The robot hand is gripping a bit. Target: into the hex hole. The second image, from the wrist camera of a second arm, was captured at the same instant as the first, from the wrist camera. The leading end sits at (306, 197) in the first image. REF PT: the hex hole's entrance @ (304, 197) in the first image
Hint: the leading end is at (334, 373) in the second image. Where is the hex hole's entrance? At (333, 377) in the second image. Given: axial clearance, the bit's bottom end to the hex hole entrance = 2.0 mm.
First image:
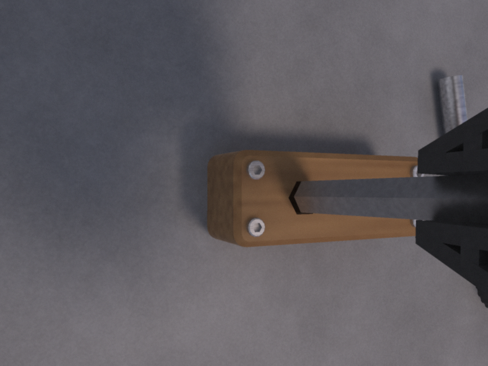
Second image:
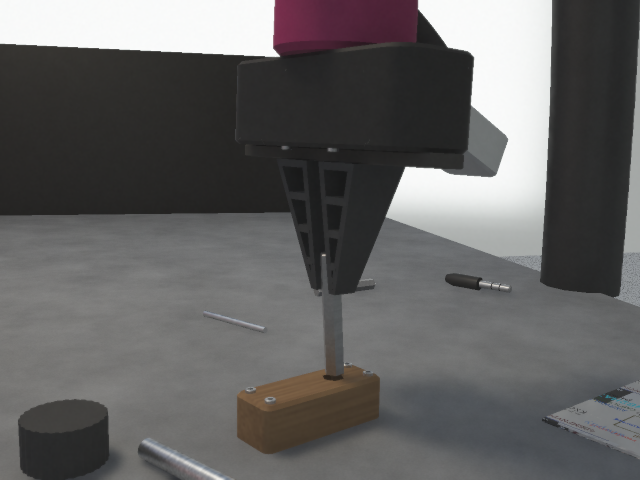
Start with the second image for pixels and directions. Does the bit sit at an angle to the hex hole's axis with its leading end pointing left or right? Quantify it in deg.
right, 3 degrees
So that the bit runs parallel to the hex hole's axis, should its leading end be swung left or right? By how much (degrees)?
left, 3 degrees
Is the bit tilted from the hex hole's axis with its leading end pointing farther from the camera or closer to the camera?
farther
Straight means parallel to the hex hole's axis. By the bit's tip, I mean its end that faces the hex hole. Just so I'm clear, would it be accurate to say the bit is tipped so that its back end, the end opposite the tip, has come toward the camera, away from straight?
Yes
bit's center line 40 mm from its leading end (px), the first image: (435, 198)
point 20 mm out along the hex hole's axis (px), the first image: (351, 199)
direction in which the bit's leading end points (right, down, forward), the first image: [-0.51, 0.02, 0.86]
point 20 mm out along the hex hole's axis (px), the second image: (334, 337)
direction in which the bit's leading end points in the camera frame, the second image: [0.04, 0.97, 0.22]
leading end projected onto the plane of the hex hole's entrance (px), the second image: (334, 377)
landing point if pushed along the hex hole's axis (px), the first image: (302, 196)
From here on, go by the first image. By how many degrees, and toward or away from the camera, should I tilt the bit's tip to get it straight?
5 degrees, away from the camera.
